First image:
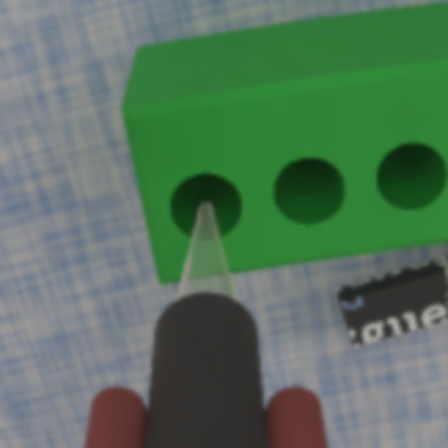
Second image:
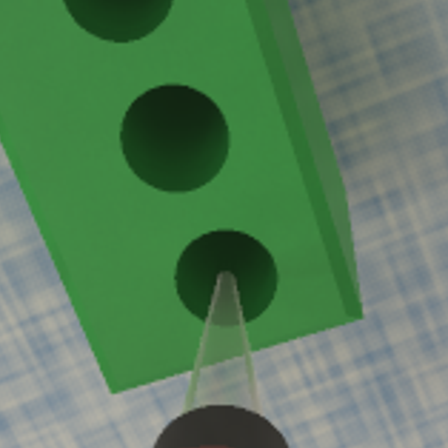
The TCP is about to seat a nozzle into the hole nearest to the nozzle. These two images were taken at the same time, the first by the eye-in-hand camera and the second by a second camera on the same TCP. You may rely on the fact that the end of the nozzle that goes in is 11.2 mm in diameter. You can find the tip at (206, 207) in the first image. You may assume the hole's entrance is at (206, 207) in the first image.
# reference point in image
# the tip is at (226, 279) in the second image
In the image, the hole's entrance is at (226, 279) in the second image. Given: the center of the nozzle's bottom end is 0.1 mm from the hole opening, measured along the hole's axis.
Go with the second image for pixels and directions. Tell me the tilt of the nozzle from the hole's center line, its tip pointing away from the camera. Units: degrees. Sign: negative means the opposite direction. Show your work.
Tip at (226, 279)
30 mm back along its center line: (223, 386)
If it were straight, that would be at (223, 386)
The difference has a component of 0.0 px nearer to the camera
At about 7.69 px/mm, that's 0.0 / 7.69 = 0.0 mm
Its back end leans asin(0.0 / 30) = 0° that way
Final answer: 0

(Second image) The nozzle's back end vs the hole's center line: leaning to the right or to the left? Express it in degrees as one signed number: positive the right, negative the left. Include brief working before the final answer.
Tip at (226, 279)
30 mm back along its center line: (223, 386)
If it were straight, that would be at (223, 386)
The difference has a component of 0.0 px to the left
At about 8.59 px/mm, that's 0.0 / 8.59 = 0.0 mm
Its back end leans asin(0.0 / 30) = 0° that way
Final answer: 0

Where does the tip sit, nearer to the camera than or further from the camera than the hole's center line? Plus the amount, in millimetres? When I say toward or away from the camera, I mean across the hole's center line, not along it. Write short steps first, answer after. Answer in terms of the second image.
The second image: tip at (226, 279), hole at (226, 279)
The first image: tip at (206, 207), hole at (206, 207)
Let g be the gap along the axis, d the offset away from the second image's camera, and s the offset to the right in the second image
s ≈ 0.0 mm
In the second image it looks 0.1 mm out along the axis: 0.4 g + 0.92 d = 0.1
In the first image it looks 0.1 mm out along the axis: 0.39 g - 0.17 d + 0.91 s = 0.1
Solving: g = 0.3 mm, d = 0.0 mm
Final answer: 0.0 mm
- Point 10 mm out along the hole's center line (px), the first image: (206, 229)
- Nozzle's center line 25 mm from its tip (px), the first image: (206, 266)
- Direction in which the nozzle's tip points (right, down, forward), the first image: [0.00, -0.54, 0.84]
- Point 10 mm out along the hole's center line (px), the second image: (225, 311)
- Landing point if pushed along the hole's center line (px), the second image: (226, 279)
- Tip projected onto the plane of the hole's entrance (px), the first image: (206, 207)
